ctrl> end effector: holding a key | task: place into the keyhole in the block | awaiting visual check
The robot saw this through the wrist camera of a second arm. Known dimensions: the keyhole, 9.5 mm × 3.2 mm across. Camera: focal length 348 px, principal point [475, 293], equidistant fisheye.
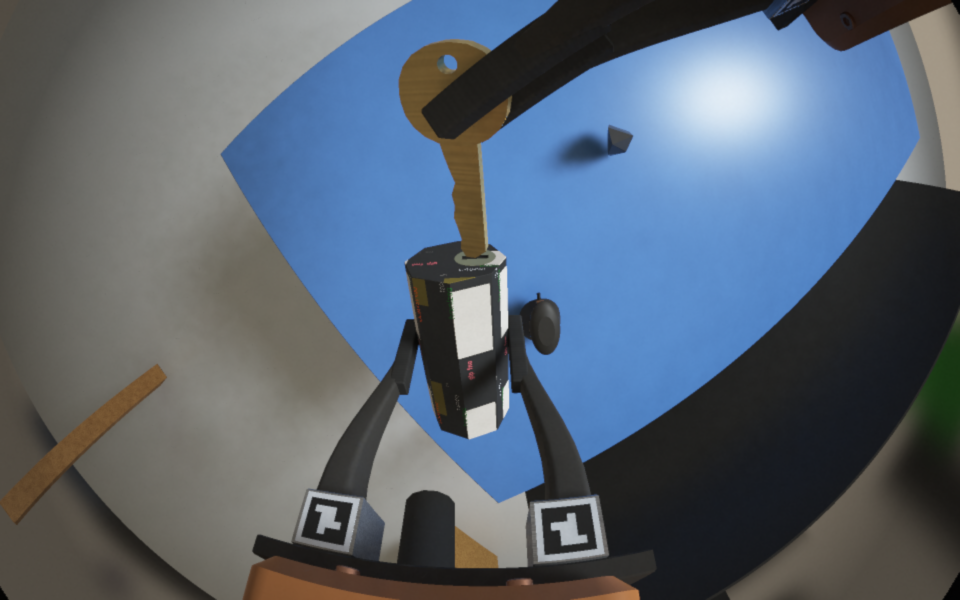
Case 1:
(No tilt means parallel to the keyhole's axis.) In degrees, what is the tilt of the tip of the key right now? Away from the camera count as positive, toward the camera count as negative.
+21°
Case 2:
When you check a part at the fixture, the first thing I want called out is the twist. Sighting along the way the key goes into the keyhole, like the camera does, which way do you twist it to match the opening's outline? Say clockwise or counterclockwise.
counterclockwise
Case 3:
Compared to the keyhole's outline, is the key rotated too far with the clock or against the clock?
with
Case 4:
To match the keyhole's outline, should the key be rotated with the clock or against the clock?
against
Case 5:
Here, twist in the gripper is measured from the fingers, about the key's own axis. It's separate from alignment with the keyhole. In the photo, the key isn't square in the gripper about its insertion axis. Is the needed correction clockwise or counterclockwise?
Clockwise
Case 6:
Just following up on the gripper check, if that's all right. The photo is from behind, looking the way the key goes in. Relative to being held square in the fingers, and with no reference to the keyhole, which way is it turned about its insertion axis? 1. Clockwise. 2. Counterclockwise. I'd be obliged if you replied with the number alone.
2
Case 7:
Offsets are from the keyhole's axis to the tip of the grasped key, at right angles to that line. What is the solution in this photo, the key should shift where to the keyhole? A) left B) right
B
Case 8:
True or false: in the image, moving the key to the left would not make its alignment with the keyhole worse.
False
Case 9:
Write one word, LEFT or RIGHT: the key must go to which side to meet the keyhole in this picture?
RIGHT
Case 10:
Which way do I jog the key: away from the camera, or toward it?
away
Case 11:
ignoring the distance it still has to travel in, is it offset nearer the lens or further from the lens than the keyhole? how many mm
nearer the lens, 25.8 mm
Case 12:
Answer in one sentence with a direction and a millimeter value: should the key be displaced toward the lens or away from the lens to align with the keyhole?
It should be displaced 25.8 mm away from the lens.
